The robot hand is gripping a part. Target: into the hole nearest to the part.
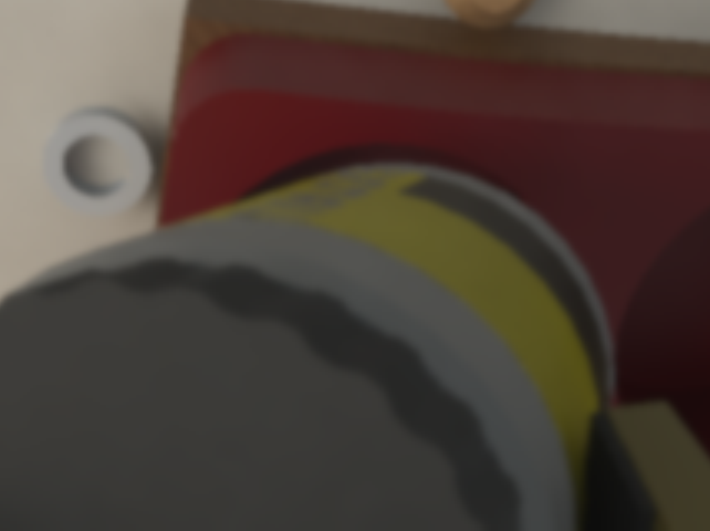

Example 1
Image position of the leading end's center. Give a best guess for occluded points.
(396, 370)
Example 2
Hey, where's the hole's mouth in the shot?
(374, 318)
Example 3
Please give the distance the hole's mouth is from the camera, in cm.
21.0 cm
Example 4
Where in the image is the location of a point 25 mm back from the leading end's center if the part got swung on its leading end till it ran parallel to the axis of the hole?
(418, 463)
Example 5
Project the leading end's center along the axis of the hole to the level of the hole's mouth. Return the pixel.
(377, 290)
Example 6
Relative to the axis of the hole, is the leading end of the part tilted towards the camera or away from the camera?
away
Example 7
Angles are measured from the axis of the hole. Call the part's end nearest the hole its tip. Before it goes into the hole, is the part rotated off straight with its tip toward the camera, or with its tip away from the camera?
It's rotated with its tip away from the camera.
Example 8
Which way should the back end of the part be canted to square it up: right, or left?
It should be canted right.
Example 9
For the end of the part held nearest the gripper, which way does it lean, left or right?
left
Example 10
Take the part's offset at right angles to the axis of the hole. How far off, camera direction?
5.1 mm too close to the camera.
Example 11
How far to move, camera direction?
5.1 mm away from the camera.
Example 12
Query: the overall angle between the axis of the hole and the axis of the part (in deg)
25
